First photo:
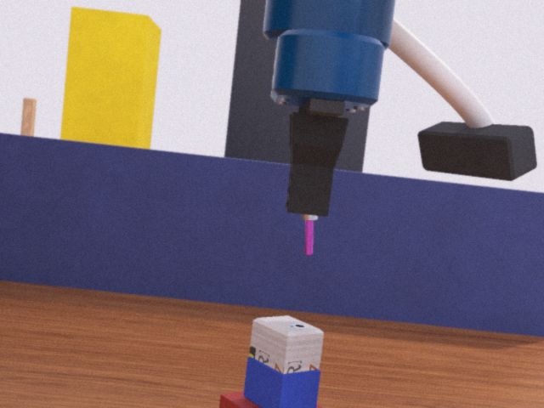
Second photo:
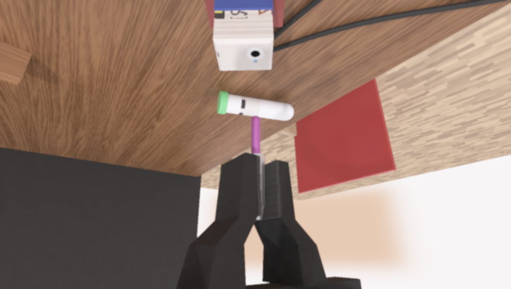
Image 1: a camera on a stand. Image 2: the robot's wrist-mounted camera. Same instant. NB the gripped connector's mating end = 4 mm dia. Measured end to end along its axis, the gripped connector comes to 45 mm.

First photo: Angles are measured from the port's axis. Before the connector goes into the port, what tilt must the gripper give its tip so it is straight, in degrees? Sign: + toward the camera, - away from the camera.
+4°
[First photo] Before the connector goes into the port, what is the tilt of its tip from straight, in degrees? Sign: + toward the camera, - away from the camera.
-4°
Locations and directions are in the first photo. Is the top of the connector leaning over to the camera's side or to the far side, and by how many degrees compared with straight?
To the camera's side, 4 degrees.
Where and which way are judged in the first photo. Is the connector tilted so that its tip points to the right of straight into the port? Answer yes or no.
yes
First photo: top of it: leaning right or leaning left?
left
